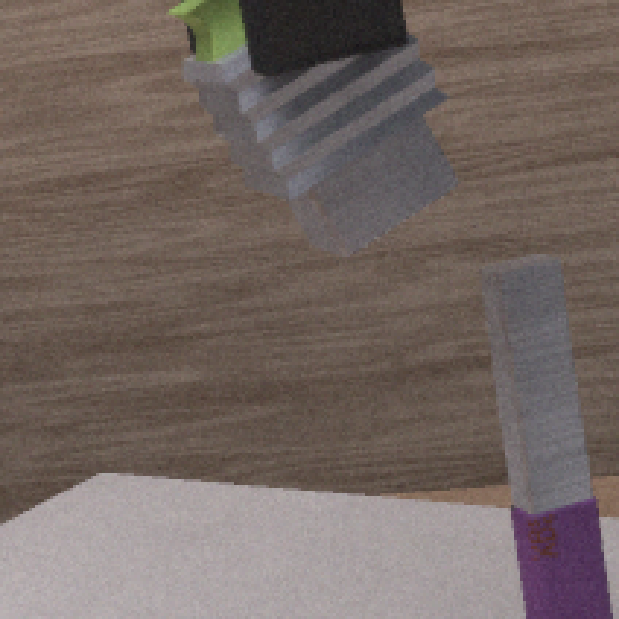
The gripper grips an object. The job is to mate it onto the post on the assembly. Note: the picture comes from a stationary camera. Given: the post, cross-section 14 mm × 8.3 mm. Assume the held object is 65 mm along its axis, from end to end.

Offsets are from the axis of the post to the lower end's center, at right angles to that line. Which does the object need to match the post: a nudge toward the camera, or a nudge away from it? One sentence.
It needs a nudge away from the camera.
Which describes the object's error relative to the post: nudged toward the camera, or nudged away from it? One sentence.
It's nudged toward the camera.
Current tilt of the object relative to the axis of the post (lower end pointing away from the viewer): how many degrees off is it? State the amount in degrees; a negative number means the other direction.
7.1
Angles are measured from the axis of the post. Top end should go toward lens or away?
away
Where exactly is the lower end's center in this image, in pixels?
(384, 215)
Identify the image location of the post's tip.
(519, 263)
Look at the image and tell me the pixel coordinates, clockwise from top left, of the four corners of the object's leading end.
(309, 245), (420, 174), (463, 183), (346, 259)
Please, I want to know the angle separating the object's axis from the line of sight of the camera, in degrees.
74.0°
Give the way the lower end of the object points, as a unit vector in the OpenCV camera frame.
[0.50, 0.85, 0.16]
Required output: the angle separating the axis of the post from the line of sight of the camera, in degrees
77.6°
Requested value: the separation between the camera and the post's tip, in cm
38.3 cm
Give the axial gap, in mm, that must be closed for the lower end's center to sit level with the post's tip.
15.3 mm
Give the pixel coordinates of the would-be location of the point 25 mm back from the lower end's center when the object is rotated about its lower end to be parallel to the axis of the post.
(365, 82)
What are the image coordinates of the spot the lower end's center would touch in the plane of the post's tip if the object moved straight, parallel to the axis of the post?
(396, 295)
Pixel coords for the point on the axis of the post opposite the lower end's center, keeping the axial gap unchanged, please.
(508, 185)
